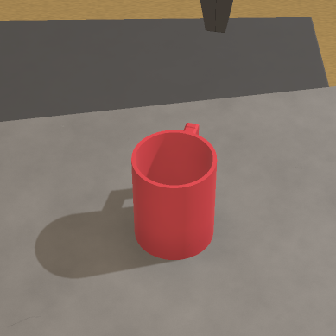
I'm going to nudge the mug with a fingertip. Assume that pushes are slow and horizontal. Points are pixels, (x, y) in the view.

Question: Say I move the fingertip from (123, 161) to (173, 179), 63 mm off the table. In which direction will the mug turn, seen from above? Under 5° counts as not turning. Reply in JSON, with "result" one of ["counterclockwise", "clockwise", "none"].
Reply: {"result": "counterclockwise"}
